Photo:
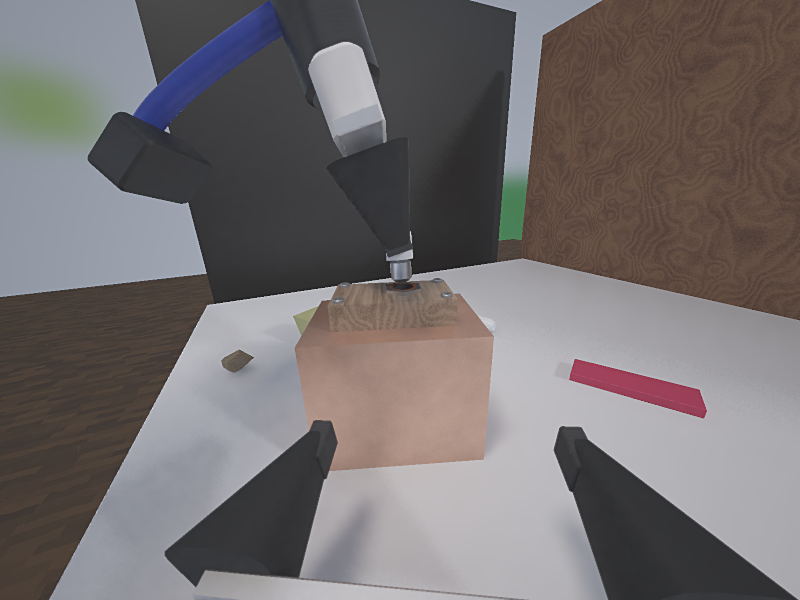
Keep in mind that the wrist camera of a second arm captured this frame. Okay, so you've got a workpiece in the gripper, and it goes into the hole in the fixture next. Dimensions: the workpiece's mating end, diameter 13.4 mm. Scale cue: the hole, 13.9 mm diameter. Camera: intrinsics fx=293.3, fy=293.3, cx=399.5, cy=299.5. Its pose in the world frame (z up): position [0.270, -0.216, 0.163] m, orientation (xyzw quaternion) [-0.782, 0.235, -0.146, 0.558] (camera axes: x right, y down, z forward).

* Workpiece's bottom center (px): (402, 280)
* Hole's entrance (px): (403, 286)
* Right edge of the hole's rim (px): (413, 286)
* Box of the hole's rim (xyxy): [392, 283, 413, 289]
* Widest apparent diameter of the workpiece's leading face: 14 px
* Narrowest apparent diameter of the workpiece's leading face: 2 px
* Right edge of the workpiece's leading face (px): (409, 280)
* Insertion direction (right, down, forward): [0.03, 0.94, 0.34]
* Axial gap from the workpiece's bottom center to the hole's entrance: 3.6 mm
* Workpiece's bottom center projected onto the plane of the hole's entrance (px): (402, 286)

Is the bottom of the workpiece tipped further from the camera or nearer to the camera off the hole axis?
Nearer

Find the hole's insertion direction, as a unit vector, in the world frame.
[0.00, 0.00, -1.00]

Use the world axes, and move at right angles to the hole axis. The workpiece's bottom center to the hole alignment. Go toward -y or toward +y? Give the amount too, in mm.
1.0 mm -y

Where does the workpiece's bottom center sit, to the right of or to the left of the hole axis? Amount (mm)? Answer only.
0.5 mm left

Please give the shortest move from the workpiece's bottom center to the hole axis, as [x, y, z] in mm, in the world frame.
[0.0, -1.0, 0.0]
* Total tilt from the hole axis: 8°
